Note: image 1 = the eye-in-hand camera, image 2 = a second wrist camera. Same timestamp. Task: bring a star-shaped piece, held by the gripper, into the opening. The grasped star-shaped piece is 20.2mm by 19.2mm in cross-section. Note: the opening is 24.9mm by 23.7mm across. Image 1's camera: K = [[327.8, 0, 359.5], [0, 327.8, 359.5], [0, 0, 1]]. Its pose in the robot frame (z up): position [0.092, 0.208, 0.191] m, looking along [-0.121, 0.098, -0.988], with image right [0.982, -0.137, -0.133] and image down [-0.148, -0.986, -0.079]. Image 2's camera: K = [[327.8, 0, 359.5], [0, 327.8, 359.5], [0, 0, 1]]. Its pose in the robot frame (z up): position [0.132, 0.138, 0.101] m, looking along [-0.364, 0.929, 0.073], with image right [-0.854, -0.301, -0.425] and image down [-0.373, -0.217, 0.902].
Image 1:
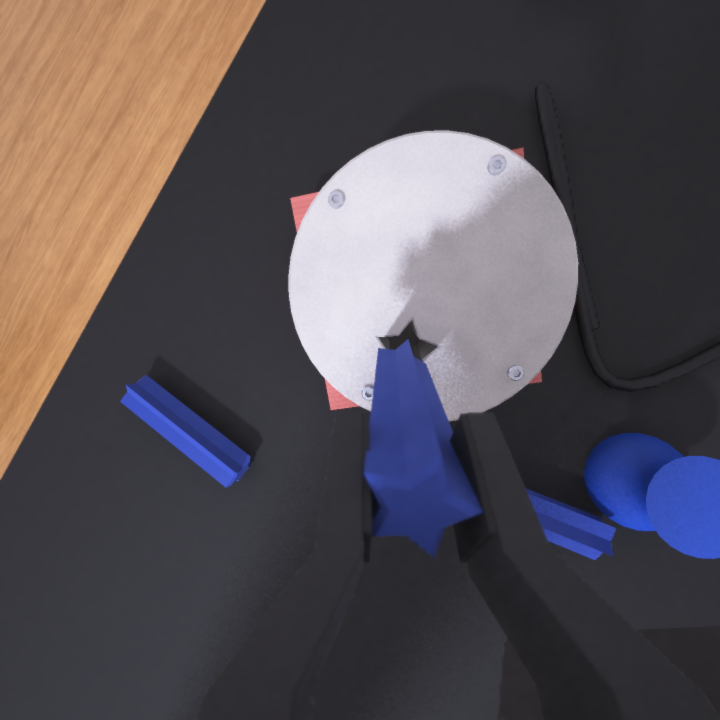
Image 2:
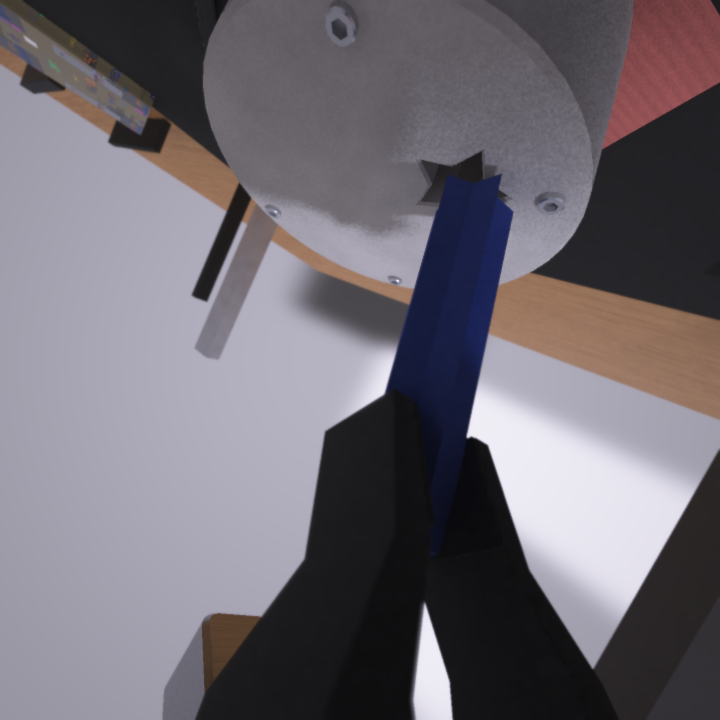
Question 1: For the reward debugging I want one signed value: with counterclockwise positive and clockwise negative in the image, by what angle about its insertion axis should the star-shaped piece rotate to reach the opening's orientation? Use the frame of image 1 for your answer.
10°
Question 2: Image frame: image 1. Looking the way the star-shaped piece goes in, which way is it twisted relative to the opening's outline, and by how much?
Clockwise, 10°
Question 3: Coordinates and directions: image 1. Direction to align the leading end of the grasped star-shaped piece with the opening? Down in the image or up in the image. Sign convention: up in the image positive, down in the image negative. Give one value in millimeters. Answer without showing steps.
4.1
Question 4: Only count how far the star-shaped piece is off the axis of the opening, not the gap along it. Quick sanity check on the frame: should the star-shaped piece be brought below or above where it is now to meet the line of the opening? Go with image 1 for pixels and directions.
Above
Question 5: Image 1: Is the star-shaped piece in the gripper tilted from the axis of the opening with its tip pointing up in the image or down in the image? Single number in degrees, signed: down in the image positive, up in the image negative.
-6
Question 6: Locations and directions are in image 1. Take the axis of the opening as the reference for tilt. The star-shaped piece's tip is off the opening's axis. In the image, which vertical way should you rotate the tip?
Down
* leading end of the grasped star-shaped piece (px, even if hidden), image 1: (399, 362)
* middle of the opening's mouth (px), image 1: (406, 351)
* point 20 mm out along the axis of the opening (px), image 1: (409, 360)
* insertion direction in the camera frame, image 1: [0.09, -0.18, 0.98]
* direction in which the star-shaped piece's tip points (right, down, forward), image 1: [0.08, -0.27, 0.96]
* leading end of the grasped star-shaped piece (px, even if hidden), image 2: (474, 198)
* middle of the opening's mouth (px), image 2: (457, 190)
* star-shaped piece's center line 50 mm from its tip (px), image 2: (430, 375)
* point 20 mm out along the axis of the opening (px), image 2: (435, 254)
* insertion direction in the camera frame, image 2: [0.33, -0.93, 0.17]
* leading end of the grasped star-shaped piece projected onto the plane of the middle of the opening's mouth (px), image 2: (476, 191)
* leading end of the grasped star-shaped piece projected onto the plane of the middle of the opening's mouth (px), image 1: (399, 361)
